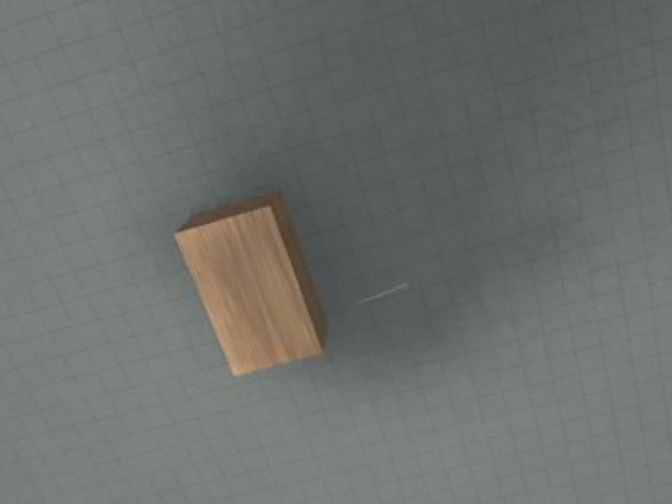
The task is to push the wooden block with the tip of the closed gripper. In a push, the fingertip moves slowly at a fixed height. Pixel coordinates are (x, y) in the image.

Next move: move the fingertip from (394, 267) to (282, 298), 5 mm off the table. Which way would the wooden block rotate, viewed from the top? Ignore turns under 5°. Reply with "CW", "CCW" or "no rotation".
CW
